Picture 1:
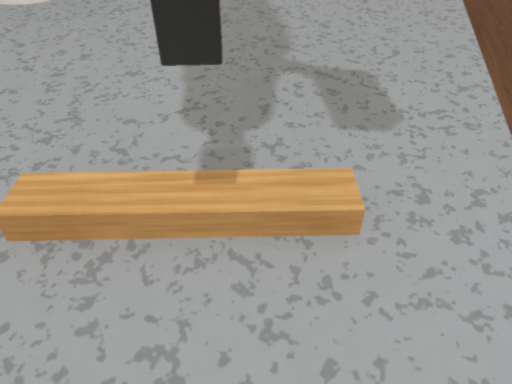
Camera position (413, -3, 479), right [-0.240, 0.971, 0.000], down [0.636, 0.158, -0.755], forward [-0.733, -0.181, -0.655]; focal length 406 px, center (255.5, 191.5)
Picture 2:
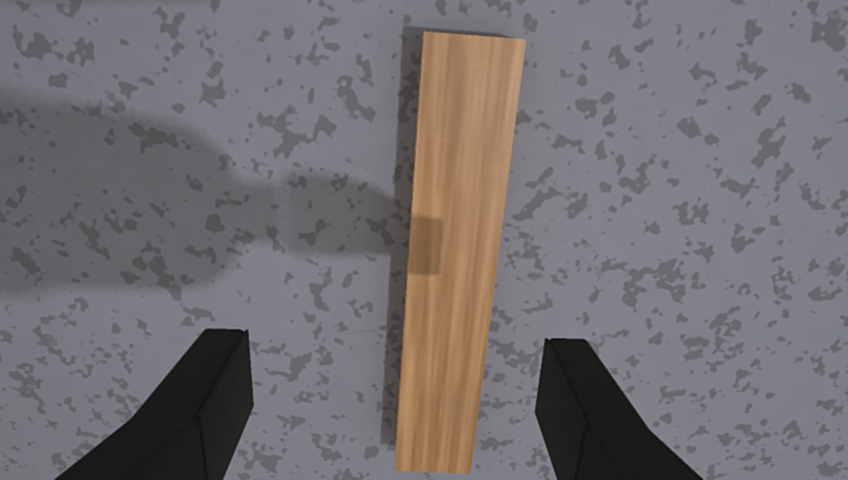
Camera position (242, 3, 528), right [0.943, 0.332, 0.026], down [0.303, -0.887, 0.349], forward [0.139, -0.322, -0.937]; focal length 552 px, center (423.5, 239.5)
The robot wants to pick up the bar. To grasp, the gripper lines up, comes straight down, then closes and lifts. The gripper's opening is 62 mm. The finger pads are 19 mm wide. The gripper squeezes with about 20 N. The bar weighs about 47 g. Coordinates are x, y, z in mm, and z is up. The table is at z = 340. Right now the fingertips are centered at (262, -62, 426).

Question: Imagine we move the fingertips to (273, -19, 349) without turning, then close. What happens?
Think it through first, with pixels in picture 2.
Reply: Open fingertips: (381, 133) and (571, 142)
Their height above the table: 9 mm
Way in: clear.
The fingers overlap it by 7 mm from their tips.
Width at the pads: 30 mm
Once gripped, the pads press on it head-on.
Weight: about 47 g
Center of mass: (449, 276), 50 mm horizontally from the middle of where it's gripped
The pads can hold that.
Answer: It's held firmly, and lifts cleanly.

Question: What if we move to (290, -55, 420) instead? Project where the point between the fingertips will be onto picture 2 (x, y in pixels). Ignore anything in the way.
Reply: (526, 363)

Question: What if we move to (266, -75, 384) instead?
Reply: (399, 329)
